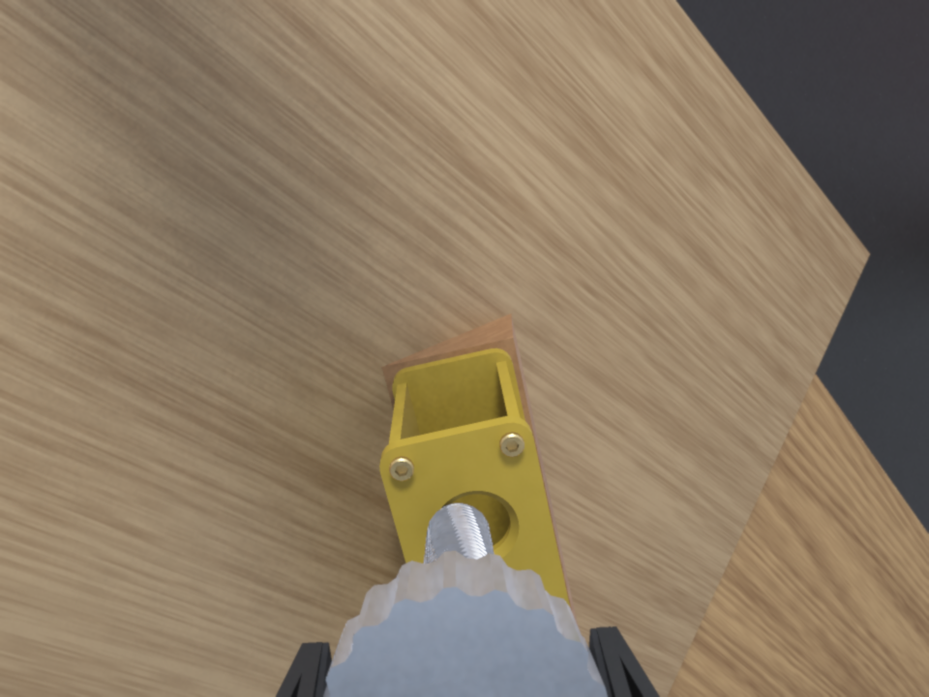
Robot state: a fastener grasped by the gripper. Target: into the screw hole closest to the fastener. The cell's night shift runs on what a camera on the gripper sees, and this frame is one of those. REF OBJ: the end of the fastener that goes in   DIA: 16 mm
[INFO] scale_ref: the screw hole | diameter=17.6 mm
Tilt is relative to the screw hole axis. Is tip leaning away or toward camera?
away
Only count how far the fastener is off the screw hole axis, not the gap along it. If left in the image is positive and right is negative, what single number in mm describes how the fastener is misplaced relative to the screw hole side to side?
+5 mm
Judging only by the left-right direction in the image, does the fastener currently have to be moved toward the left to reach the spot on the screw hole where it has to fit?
No
